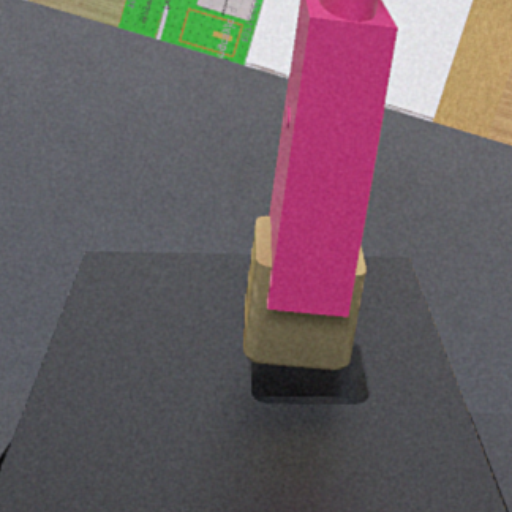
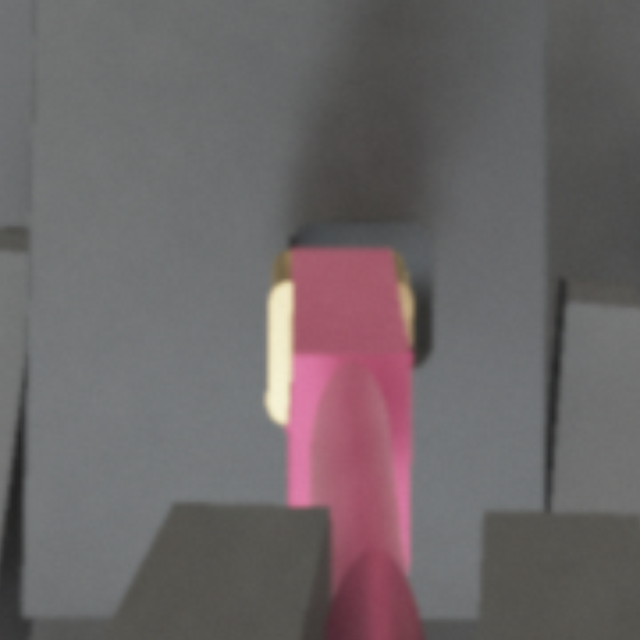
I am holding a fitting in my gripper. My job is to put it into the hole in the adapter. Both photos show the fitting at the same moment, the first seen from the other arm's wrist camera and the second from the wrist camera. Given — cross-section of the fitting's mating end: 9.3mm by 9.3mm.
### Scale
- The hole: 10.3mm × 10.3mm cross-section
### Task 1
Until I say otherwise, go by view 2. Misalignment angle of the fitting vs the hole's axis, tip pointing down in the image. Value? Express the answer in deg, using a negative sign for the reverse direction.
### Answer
-3

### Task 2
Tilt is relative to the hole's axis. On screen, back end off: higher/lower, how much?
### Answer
Lower, 3°

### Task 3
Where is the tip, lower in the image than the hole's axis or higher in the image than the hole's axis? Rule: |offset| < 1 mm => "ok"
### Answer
ok

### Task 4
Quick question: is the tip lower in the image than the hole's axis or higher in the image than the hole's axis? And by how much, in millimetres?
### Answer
lower, 0.5 mm

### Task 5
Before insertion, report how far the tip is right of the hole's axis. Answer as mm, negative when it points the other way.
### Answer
-1.4
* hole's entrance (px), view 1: (308, 369)
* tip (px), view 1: (294, 336)
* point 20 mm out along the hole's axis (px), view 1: (320, 161)
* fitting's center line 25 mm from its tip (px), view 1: (336, 71)
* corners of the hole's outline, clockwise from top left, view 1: (250, 338), (357, 339), (371, 403), (251, 402)
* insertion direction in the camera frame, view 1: [-0.05, 0.97, 0.23]
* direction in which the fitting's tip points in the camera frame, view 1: [-0.14, 0.95, 0.27]
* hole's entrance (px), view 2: (360, 295)
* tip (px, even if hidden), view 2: (337, 314)
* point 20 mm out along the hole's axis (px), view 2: (343, 362)
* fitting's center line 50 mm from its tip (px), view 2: (361, 606)
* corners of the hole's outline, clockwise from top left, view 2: (289, 222), (432, 223), (431, 368), (287, 367)
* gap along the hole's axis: 3.6 mm
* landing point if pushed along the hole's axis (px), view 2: (340, 303)
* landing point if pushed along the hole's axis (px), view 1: (292, 372)
